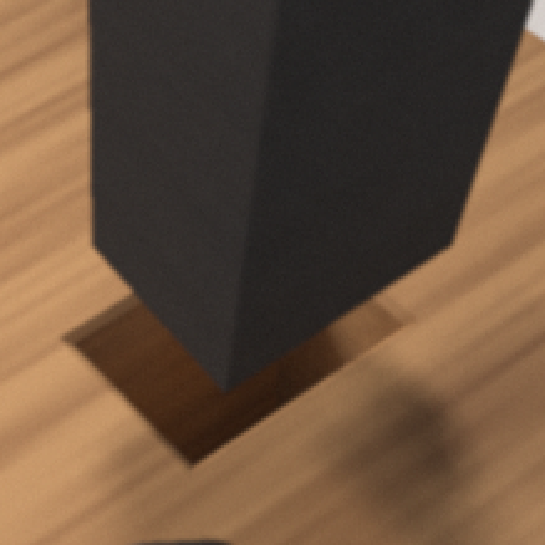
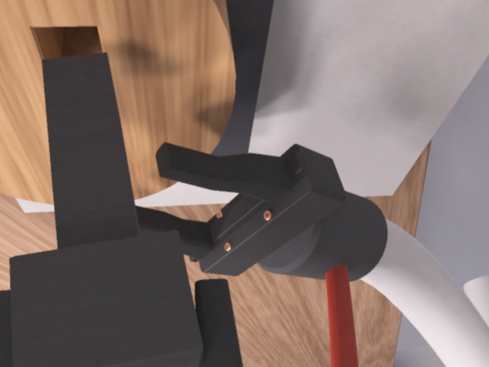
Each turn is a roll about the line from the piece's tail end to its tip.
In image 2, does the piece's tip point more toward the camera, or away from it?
away
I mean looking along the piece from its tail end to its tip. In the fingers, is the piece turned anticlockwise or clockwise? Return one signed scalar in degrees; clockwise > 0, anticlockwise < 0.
0.0
